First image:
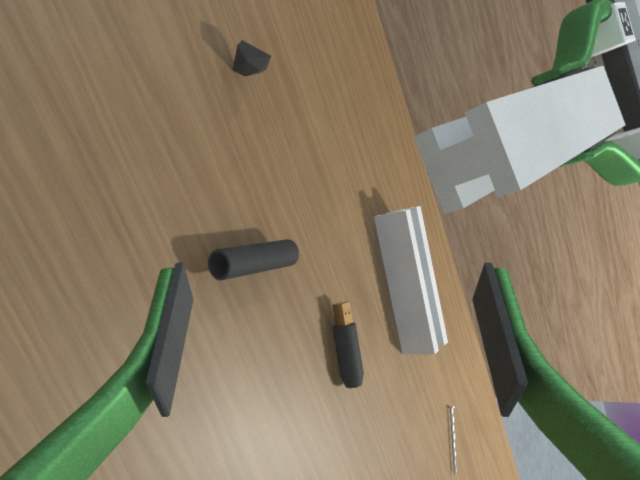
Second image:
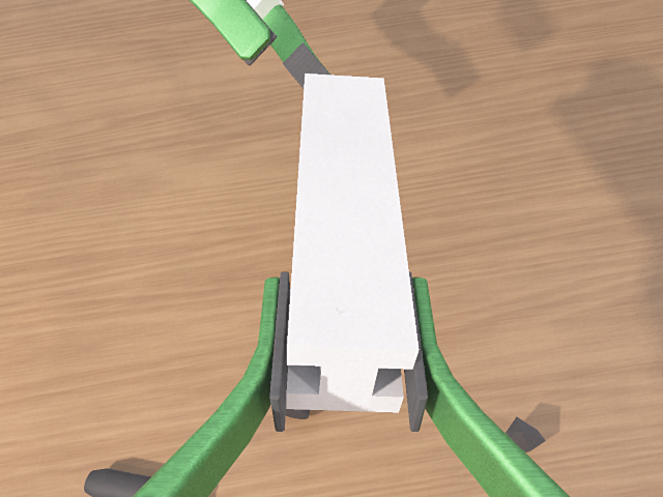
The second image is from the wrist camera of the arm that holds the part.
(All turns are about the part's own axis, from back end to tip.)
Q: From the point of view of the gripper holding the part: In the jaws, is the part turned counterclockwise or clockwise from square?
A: Clockwise
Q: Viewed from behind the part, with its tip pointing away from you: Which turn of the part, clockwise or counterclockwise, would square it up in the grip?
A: Counterclockwise
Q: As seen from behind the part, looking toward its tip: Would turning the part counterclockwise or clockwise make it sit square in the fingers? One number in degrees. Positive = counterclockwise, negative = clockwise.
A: 4
